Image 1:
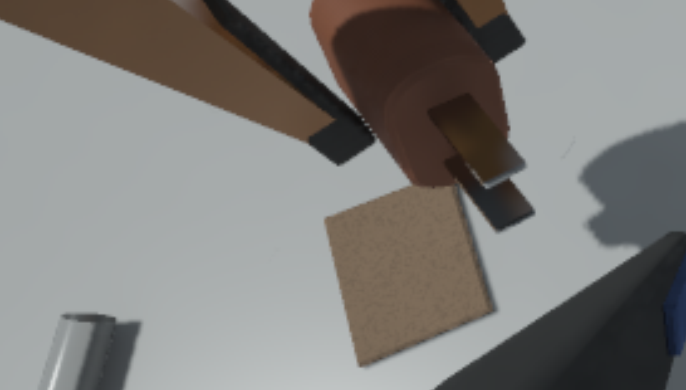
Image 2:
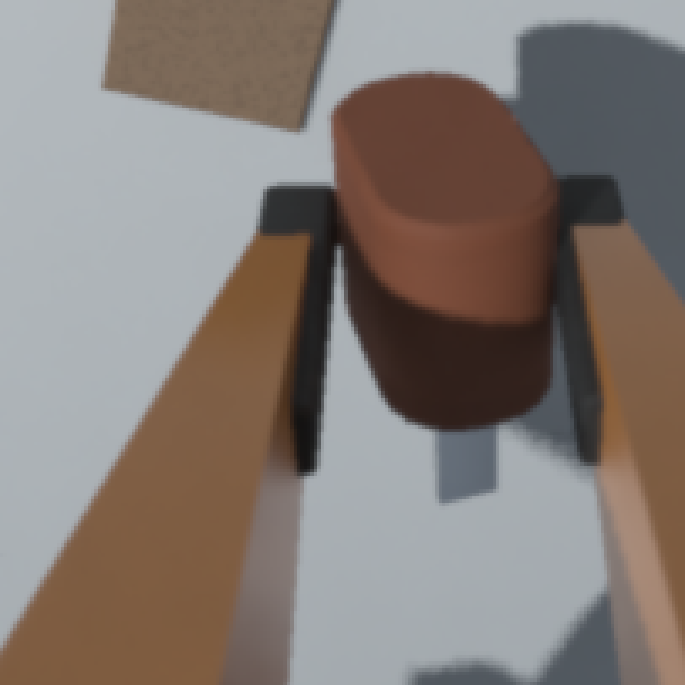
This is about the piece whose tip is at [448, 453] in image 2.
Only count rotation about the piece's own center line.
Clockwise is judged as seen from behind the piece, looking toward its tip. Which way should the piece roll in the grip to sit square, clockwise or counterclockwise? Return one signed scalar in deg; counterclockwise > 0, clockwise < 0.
-16

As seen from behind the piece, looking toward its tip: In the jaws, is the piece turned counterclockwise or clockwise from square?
counterclockwise

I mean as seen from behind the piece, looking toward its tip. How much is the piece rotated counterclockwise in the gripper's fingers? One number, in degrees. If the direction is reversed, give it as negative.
+16
